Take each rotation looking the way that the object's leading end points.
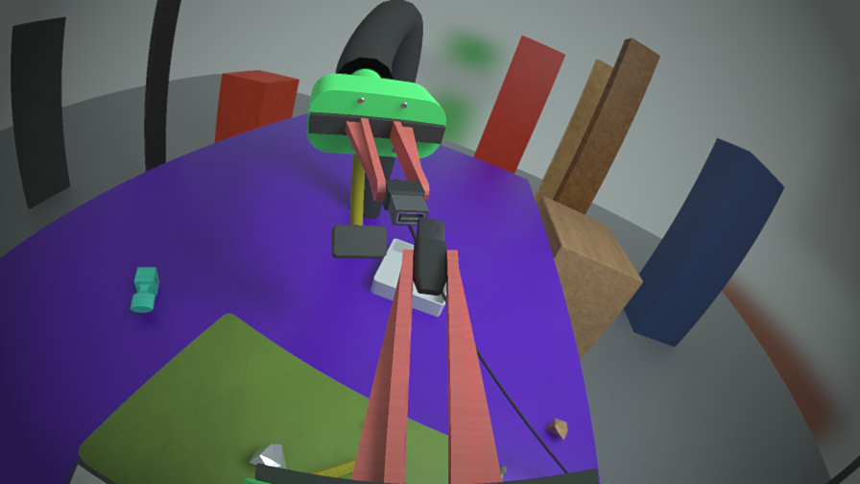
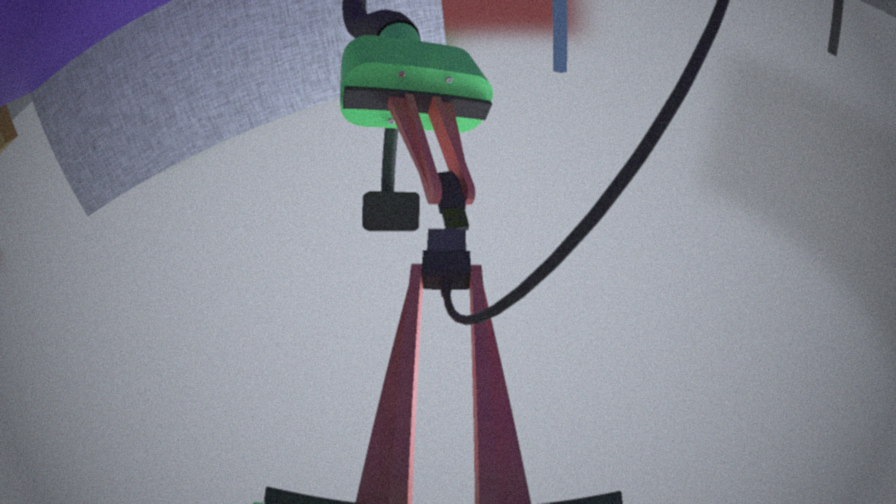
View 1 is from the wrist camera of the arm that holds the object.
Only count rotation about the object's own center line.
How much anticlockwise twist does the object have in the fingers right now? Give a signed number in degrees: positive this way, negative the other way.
-16
